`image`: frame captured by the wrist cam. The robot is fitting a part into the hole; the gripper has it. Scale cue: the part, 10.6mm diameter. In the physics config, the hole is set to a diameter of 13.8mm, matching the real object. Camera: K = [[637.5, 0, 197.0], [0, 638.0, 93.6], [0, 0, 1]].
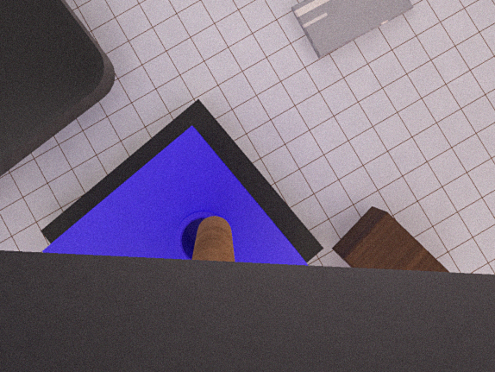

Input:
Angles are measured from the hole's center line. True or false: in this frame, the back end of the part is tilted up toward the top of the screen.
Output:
False

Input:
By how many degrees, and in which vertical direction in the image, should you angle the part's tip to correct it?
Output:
2° down

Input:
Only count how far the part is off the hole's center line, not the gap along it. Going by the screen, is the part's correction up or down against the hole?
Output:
The correction is down on the screen.

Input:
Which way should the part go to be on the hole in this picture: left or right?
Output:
left

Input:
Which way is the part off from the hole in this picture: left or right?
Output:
right

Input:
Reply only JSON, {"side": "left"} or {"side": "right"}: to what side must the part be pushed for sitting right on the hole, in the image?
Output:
{"side": "left"}
